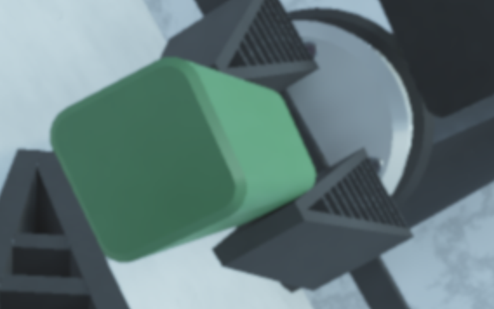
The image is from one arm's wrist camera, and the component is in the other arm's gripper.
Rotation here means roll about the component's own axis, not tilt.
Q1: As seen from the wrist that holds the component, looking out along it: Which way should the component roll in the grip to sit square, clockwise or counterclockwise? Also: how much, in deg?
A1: 5° clockwise

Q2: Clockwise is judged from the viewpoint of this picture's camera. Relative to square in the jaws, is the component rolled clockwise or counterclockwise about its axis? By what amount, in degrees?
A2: 5° clockwise

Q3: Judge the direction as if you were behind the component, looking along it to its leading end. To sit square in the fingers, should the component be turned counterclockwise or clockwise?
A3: Clockwise

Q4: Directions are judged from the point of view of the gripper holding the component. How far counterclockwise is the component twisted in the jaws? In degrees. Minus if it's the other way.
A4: +5
